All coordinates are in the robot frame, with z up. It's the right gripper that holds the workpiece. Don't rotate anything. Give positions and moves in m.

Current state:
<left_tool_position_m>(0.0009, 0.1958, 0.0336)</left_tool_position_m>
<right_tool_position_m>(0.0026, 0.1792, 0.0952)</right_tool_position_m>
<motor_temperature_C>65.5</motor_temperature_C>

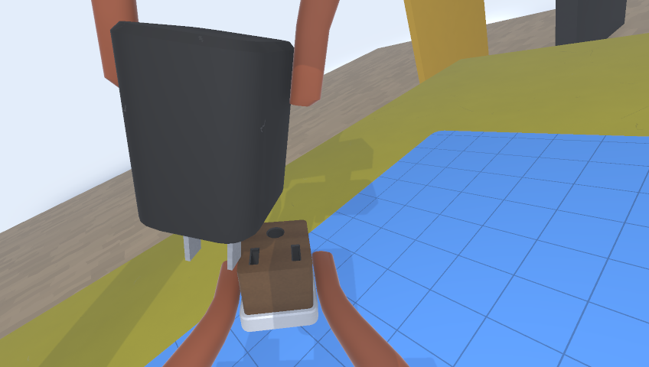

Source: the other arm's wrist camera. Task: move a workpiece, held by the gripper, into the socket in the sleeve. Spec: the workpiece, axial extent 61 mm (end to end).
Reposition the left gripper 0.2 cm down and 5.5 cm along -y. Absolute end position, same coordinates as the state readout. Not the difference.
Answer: (0.0009, 0.1408, 0.0316)

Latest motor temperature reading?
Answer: 65.5 C
